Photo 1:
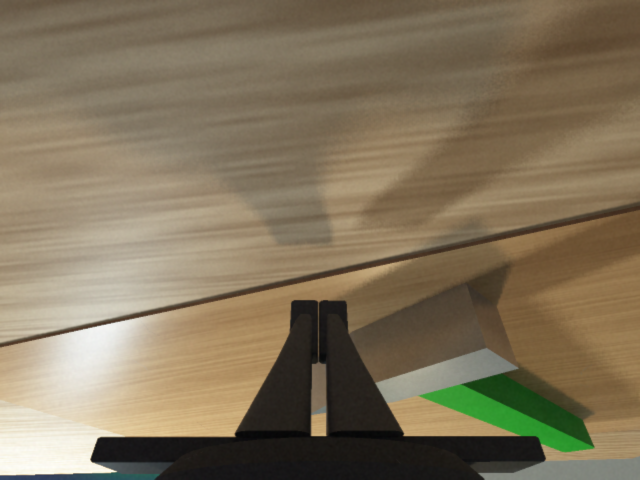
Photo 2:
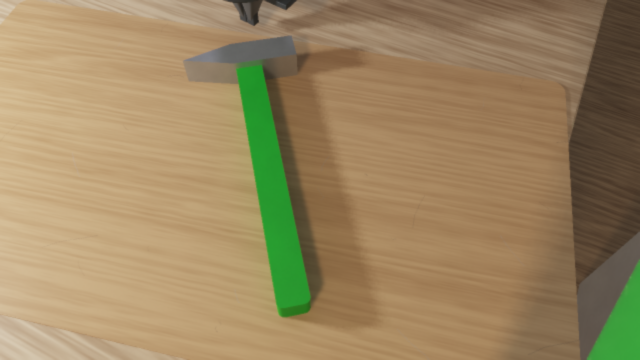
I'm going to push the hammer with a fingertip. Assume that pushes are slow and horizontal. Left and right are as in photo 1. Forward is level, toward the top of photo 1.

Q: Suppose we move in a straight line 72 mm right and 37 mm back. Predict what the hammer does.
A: It slides, and turns clockwise by about 35° (seen from above).

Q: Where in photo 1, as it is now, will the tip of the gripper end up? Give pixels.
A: [480, 346]

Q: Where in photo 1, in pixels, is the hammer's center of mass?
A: [422, 365]
